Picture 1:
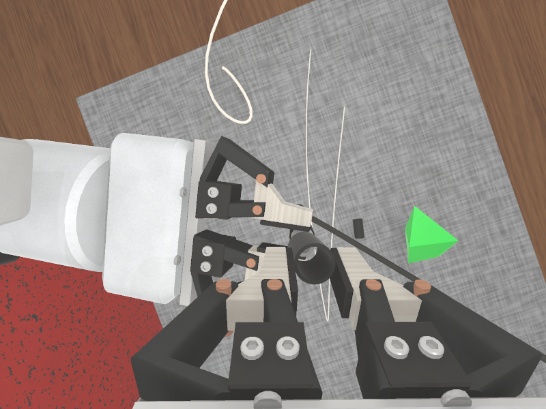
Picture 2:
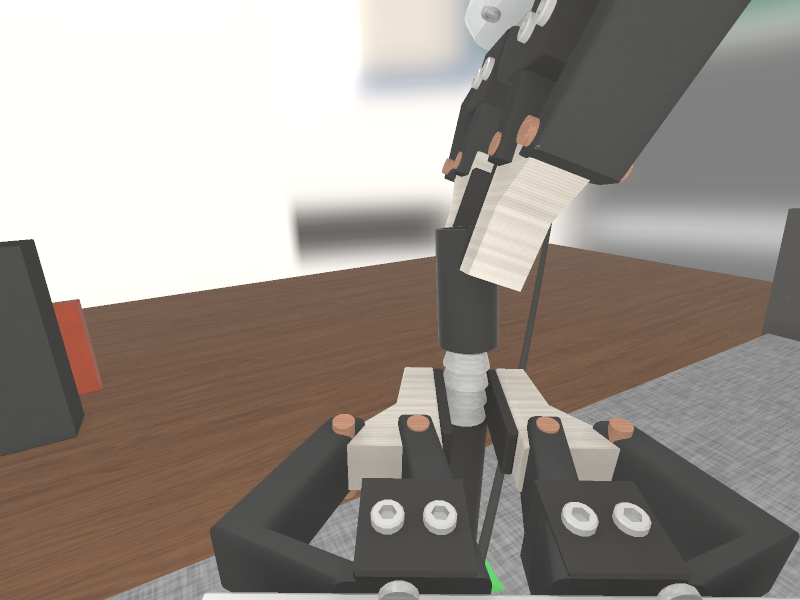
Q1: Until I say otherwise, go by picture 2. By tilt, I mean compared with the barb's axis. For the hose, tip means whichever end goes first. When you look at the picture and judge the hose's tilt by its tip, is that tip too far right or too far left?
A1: The tip is too far right.
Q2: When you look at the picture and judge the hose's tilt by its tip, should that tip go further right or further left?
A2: The tip should go further left.
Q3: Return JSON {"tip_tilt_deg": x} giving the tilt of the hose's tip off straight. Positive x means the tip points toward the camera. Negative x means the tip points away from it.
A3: {"tip_tilt_deg": 4}
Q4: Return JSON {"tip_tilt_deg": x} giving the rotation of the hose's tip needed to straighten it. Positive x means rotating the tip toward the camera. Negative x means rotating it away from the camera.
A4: {"tip_tilt_deg": -4}
